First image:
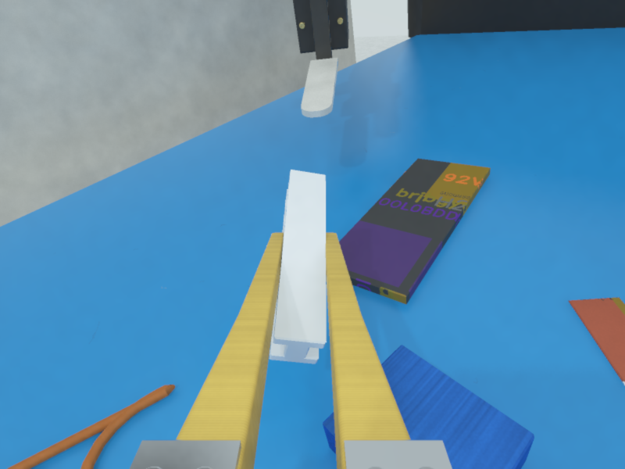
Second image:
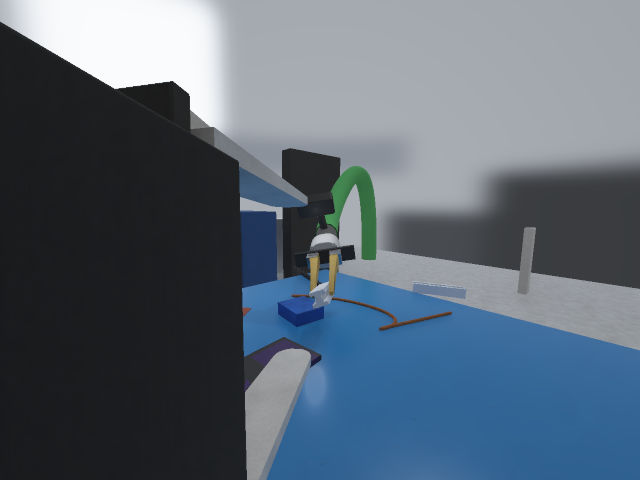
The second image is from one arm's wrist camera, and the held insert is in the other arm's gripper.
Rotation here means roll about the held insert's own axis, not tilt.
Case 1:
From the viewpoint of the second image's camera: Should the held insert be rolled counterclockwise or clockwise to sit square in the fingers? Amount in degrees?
clockwise, 10.3 degrees

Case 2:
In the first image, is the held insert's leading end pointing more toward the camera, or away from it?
away
